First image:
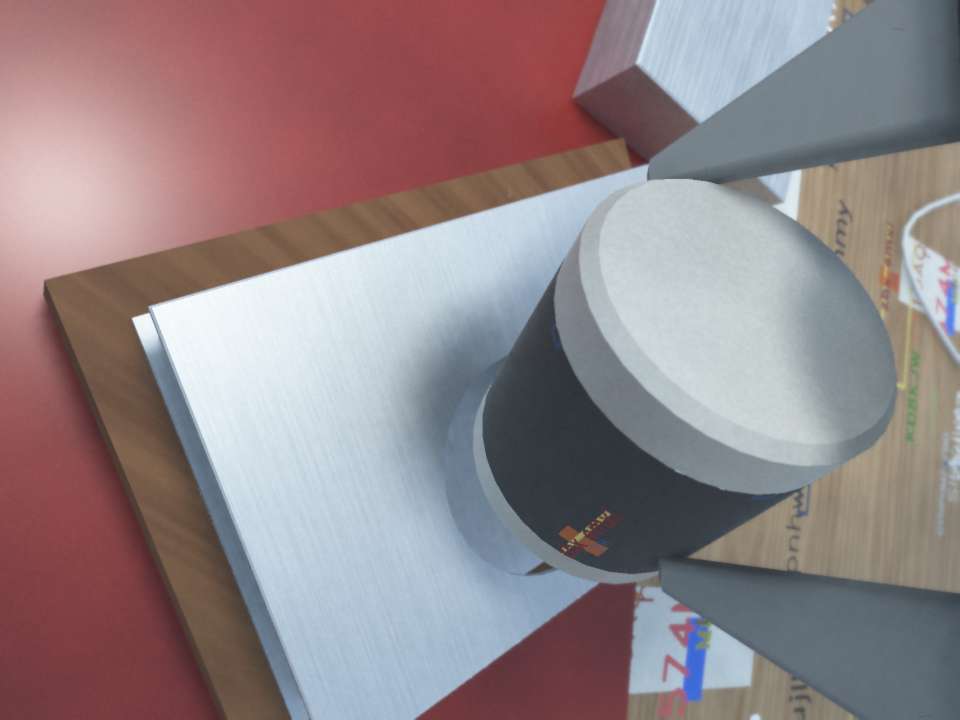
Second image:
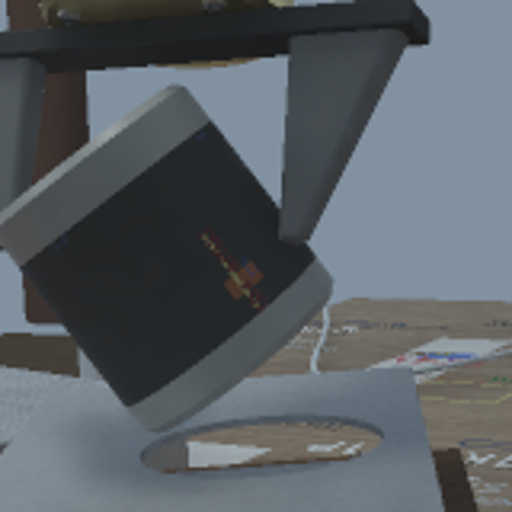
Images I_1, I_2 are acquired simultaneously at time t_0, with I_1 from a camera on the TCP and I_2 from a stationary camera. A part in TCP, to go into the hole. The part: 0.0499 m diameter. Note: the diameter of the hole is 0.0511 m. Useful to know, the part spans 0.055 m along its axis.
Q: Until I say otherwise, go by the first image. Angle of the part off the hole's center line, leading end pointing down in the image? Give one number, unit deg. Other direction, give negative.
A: +28
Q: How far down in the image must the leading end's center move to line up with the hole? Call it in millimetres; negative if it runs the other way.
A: +1.2
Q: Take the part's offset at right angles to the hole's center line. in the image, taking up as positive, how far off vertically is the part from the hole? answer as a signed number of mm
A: +1.2 mm
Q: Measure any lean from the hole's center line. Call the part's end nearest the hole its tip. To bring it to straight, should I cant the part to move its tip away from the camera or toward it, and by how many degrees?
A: Tip toward the camera, 19°
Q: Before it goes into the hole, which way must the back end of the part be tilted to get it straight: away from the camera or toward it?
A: The back end must be tilted 19° away from the camera.
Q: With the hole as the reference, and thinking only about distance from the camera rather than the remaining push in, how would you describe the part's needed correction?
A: Further from the camera
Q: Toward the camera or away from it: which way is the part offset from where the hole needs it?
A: Toward
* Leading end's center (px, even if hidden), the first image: (588, 462)
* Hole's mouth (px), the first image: (541, 460)
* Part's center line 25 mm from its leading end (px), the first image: (647, 401)
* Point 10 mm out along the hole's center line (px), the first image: (570, 465)
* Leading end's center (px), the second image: (244, 360)
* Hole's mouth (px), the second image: (262, 444)
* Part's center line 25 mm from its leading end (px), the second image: (171, 265)
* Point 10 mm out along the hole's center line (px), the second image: (258, 396)
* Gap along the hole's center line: 17.9 mm
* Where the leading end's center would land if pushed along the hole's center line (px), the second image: (251, 446)
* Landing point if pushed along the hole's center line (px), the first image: (533, 454)
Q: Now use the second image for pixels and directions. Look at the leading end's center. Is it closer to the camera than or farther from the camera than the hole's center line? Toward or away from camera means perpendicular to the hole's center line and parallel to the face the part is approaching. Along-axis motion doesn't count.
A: Closer
